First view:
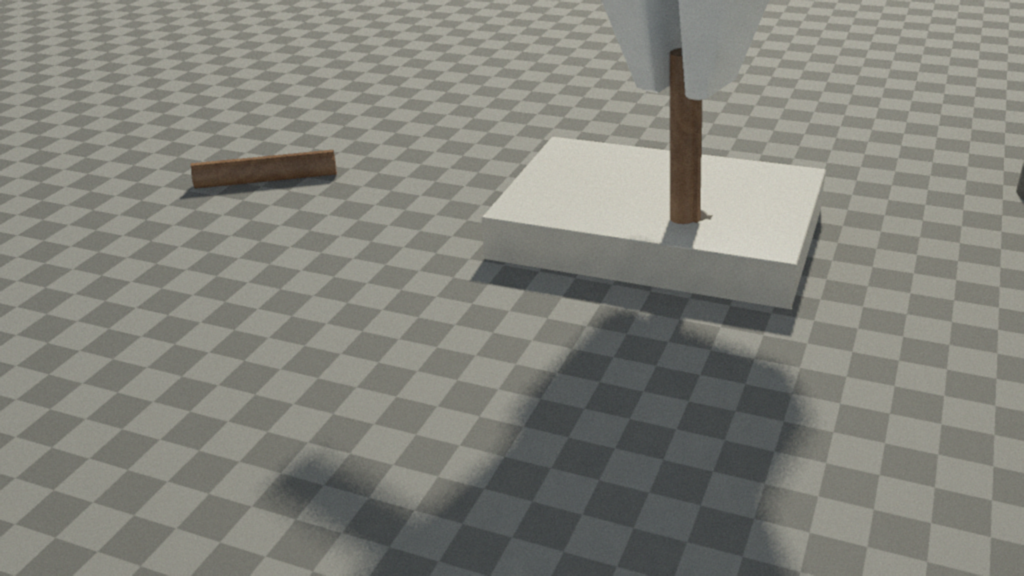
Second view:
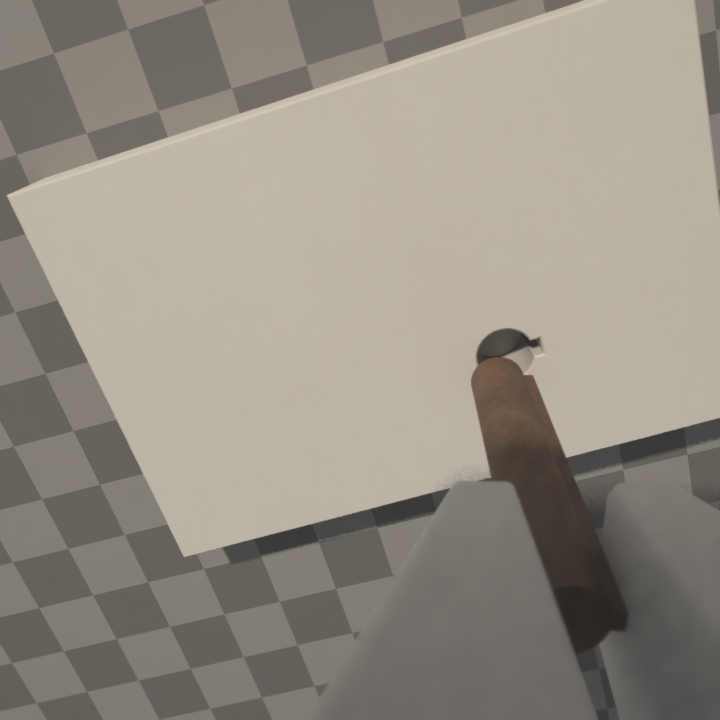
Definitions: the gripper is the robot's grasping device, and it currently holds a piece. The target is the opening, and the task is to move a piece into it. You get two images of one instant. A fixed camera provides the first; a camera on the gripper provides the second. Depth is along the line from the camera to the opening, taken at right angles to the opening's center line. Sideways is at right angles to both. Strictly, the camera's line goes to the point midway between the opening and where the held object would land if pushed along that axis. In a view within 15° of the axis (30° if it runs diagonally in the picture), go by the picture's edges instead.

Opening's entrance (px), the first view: (692, 214)
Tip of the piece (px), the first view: (683, 218)
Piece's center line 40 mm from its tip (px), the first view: (684, 82)
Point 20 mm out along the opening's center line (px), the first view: (696, 150)
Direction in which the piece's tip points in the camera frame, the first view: [0.08, 0.86, 0.50]
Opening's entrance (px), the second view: (505, 356)
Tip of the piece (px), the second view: (497, 381)
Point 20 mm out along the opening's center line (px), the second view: (536, 422)
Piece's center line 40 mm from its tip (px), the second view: (549, 560)
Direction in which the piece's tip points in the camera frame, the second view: [0.04, -0.40, 0.92]
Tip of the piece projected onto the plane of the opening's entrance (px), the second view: (497, 380)
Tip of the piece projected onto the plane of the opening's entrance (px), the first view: (683, 219)

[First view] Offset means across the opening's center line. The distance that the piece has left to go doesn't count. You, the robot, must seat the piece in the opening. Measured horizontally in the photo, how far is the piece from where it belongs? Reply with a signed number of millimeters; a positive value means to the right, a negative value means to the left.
-3 mm

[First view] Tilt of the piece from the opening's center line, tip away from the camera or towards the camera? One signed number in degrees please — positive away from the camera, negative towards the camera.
-1

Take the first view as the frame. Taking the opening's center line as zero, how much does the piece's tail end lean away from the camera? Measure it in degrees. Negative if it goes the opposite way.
1

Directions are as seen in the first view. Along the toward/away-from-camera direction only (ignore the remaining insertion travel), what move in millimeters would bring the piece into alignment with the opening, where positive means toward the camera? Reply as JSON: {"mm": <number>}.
{"mm": -3}

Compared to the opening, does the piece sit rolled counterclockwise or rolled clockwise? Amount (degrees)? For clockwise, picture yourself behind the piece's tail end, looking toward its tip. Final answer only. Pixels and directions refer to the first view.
Clockwise, 16°

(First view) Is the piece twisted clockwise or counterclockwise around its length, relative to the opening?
Clockwise

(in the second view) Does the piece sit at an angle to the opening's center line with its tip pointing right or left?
Right
